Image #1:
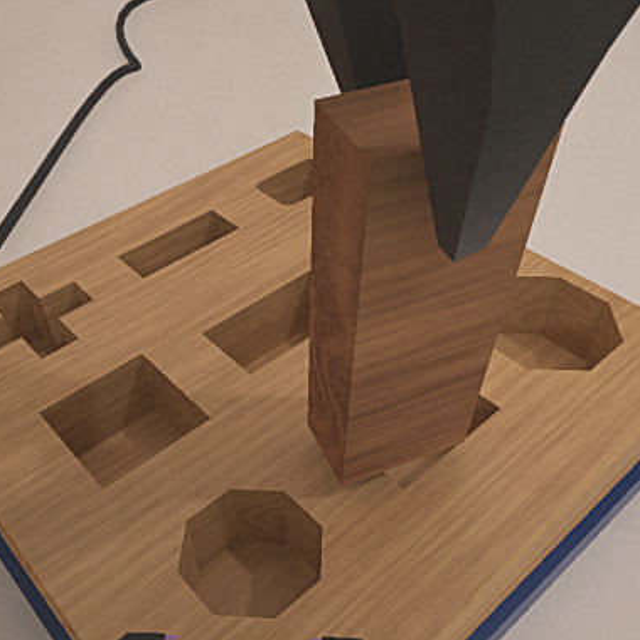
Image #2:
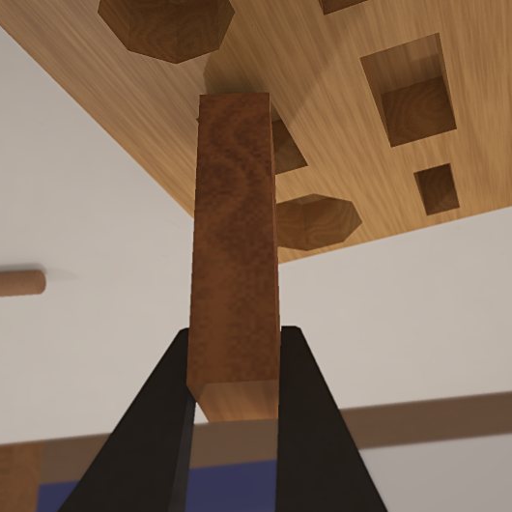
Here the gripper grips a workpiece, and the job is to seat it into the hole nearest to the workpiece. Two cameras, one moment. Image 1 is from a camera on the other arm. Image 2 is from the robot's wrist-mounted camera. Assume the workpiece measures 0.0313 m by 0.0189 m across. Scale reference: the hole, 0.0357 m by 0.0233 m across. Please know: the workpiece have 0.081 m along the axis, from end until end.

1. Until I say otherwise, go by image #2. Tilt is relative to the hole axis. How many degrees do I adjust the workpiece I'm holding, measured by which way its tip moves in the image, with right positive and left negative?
-2°
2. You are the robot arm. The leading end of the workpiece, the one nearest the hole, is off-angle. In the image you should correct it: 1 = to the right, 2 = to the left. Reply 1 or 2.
2
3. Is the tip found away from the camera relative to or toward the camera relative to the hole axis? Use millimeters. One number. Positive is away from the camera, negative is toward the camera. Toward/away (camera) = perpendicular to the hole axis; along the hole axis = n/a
-11.4
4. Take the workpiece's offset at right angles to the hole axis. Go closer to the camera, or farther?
Farther.
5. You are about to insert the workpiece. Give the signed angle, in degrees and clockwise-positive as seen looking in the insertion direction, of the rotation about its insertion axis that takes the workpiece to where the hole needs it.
-19°
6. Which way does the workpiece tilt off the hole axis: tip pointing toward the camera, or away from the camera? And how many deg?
0 degrees
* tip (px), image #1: (384, 433)
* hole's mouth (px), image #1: (417, 419)
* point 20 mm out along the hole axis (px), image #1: (427, 363)
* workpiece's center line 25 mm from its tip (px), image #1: (396, 362)
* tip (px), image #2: (240, 131)
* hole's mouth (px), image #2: (255, 143)
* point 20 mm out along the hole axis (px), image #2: (259, 195)
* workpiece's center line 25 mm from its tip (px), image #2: (240, 201)
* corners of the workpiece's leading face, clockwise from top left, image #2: (199, 94), (269, 92), (274, 163), (215, 166)
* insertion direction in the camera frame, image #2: [-0.10, -0.87, 0.48]
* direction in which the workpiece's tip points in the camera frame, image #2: [-0.06, -0.87, 0.48]
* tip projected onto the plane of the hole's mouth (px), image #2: (239, 119)
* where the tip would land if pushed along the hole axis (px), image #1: (383, 445)
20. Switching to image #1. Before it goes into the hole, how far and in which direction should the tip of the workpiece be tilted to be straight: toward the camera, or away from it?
2° toward the camera
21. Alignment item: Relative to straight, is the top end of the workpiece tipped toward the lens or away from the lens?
The top end is tipped 2° toward the lens.
